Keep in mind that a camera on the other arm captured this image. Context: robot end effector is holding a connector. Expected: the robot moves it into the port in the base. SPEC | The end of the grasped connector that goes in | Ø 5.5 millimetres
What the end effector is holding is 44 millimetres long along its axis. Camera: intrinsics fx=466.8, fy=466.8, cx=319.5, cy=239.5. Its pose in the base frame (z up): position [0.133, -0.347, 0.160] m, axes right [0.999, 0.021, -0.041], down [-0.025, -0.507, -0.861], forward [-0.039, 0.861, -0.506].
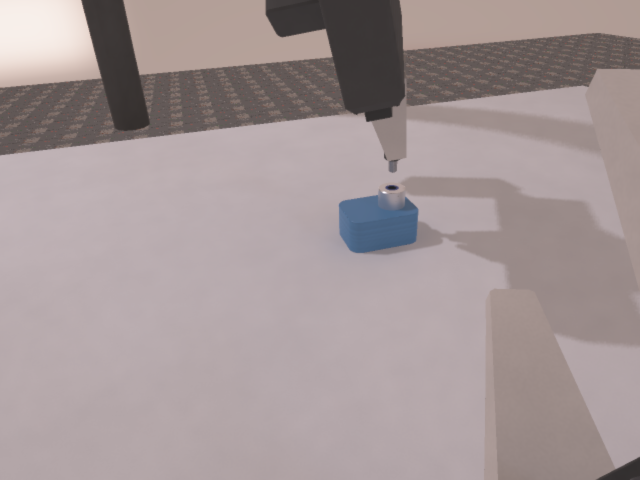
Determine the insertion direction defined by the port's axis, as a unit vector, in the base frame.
[0.00, 0.00, -1.00]
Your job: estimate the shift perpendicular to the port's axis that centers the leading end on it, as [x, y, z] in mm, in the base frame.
[0.0, 0.0, 0.0]
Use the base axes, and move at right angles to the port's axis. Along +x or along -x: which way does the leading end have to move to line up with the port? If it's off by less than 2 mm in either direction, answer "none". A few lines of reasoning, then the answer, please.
Move right ≈ 0.0 mm, along [0.99, -0.13, 0.00]
Move to the far side ≈ 0.1 mm, along [0.13, 0.99, 0.00]
x: 0.0 × 0.99 + 0.1 × 0.13 = 0.0 mm
So: none
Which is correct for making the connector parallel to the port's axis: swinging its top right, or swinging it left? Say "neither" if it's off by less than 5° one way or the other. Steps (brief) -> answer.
Leading end at (392, 171)
10 mm back along its center line: (392, 157)
If it were straight, that would be at (393, 156)
The difference has a component of 0.2 px left
At about 1.62 px/mm, that's 0.2 / 1.62 = 0.1 mm
Its top leans asin(0.1 / 10) = 1° that way, so its leading end points right
So: neither
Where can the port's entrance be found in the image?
(391, 187)
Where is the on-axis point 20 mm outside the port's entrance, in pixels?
(393, 158)
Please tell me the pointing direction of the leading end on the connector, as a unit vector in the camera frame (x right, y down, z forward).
[0.09, 0.72, 0.69]
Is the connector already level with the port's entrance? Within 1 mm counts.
no
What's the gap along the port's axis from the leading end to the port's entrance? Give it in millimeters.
11.6 mm
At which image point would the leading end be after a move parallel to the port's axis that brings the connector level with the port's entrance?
(391, 187)
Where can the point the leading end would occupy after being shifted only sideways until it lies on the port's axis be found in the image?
(392, 171)
